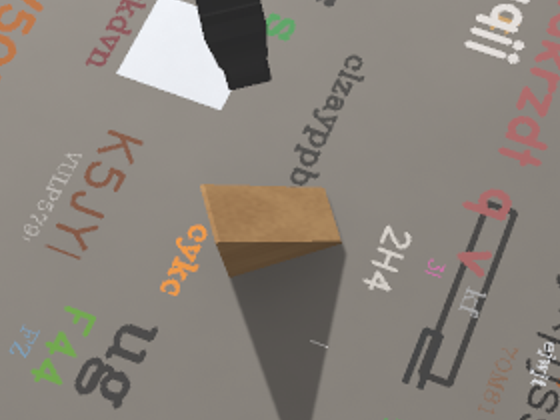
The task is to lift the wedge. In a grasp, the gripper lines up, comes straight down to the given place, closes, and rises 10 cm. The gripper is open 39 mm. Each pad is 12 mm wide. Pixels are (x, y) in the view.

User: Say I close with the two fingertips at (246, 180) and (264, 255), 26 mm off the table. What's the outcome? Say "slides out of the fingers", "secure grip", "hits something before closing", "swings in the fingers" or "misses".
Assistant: secure grip
